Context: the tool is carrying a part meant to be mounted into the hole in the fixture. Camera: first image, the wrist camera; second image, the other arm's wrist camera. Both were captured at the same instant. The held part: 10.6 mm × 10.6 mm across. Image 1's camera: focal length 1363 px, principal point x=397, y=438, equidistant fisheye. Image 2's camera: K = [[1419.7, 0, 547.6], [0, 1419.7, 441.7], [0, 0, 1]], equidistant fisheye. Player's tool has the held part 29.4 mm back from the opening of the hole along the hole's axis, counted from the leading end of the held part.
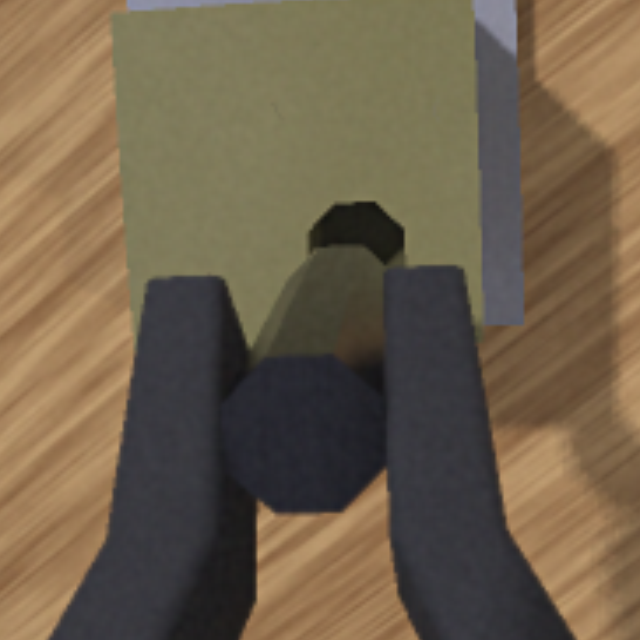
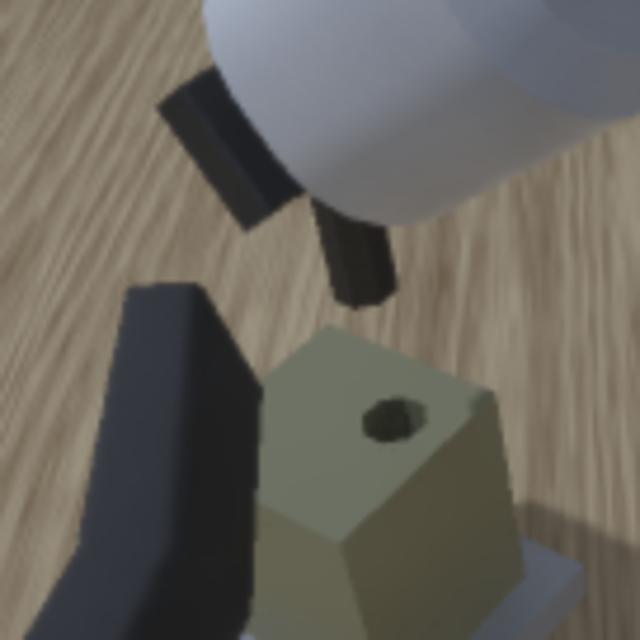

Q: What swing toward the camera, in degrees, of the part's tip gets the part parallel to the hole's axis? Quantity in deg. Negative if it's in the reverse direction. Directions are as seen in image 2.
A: 0

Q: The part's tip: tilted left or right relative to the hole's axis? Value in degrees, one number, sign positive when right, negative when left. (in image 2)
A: 0

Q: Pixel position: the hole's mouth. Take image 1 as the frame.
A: x=356, y=250

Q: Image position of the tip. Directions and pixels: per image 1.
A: x=342, y=300

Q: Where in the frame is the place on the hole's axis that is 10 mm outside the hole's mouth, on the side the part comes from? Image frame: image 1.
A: x=352, y=264

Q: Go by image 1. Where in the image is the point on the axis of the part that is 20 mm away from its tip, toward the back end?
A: x=329, y=346

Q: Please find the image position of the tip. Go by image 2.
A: x=365, y=287

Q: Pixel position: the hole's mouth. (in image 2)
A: x=394, y=419

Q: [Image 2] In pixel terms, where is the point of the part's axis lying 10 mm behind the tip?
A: x=354, y=238

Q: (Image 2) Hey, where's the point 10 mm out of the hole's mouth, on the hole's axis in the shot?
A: x=384, y=376

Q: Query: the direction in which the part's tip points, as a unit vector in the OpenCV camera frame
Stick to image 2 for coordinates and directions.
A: [0.09, 0.72, 0.68]

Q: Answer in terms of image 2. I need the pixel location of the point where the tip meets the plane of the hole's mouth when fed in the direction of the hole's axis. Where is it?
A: x=395, y=420

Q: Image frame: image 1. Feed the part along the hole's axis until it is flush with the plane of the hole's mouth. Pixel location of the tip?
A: x=356, y=253
